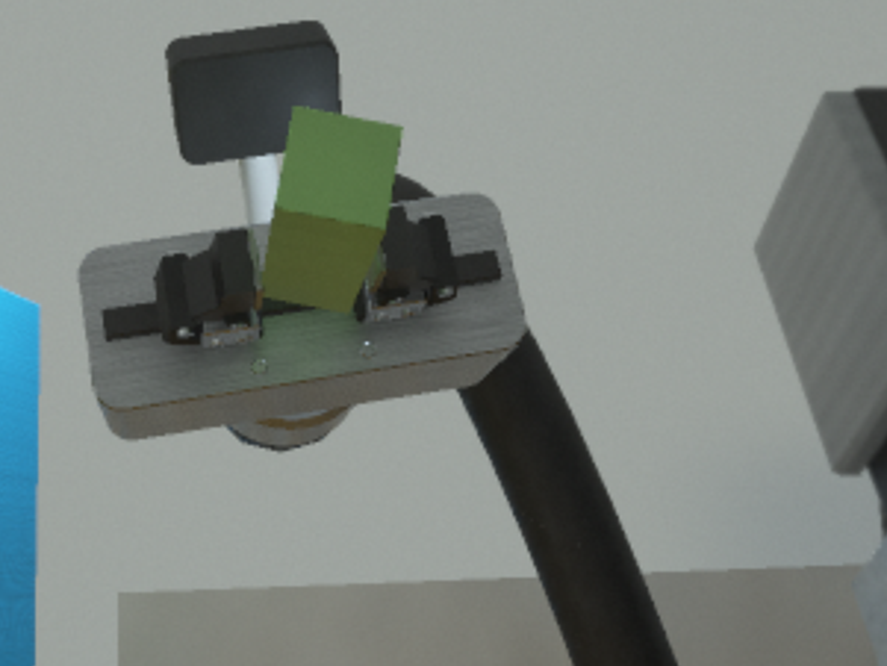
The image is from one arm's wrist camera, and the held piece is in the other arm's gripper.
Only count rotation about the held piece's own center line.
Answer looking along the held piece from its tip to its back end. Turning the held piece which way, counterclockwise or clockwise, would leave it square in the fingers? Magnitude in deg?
Counterclockwise, 20.5 degrees

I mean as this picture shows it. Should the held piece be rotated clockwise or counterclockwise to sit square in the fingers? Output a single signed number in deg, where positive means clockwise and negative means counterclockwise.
-20.5

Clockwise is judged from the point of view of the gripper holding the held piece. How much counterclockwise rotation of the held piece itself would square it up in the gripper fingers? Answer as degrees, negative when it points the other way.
-20.5
